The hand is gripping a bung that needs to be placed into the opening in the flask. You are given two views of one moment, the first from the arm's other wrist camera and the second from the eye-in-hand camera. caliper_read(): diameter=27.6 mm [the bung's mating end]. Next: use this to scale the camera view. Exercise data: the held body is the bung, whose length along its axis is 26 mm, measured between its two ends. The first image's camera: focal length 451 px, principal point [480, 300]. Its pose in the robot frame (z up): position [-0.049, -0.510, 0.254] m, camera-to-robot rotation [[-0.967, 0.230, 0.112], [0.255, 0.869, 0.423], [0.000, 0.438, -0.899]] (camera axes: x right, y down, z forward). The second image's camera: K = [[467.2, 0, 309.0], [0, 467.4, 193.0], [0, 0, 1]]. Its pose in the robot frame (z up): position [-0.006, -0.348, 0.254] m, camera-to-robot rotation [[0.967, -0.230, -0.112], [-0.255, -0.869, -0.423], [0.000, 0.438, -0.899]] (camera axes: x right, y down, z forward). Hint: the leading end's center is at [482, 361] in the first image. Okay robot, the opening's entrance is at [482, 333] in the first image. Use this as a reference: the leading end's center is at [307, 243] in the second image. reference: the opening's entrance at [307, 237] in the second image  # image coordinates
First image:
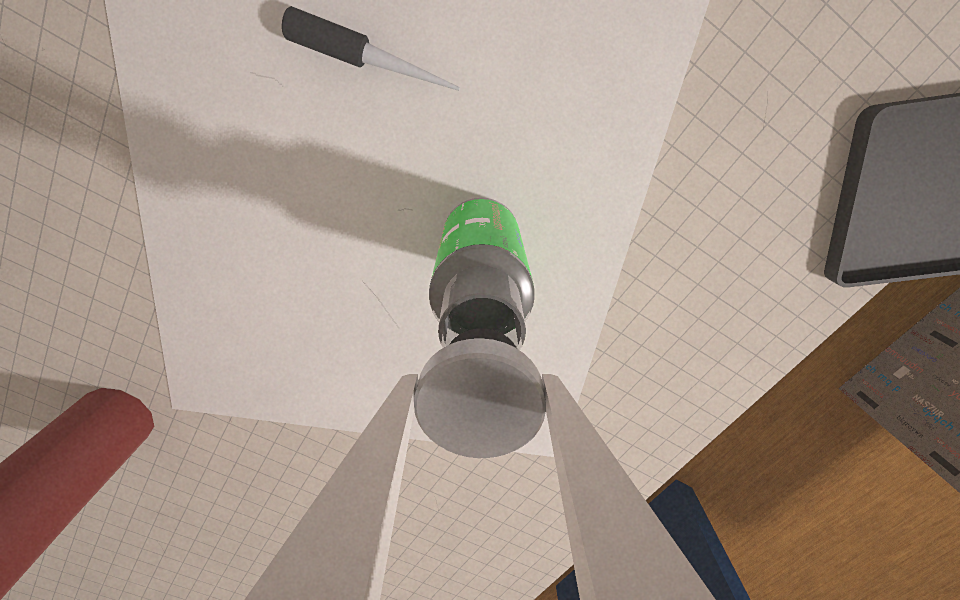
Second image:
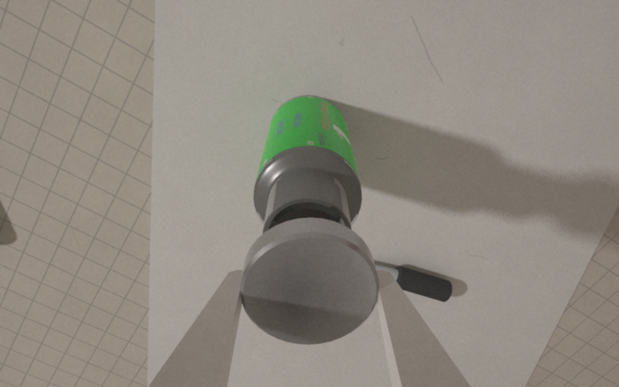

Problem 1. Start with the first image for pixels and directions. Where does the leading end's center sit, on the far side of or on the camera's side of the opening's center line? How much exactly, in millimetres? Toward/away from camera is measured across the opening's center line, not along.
Far side, 5 mm
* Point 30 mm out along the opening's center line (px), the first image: [482, 383]
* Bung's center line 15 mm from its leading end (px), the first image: [480, 388]
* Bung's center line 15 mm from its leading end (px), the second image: [308, 271]
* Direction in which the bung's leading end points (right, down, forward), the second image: [-0.04, -0.44, 0.90]
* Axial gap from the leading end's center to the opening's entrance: 11 mm
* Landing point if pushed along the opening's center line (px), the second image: [307, 226]
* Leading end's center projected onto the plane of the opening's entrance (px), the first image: [482, 344]
